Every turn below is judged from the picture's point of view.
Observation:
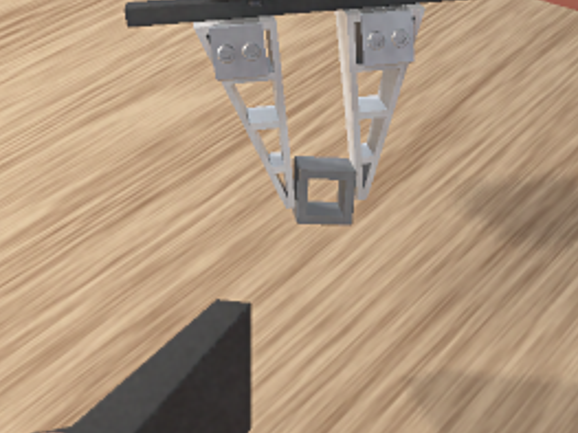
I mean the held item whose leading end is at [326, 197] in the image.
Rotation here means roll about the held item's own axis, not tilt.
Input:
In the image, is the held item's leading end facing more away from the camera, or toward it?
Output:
toward
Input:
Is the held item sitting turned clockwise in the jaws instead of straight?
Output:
yes
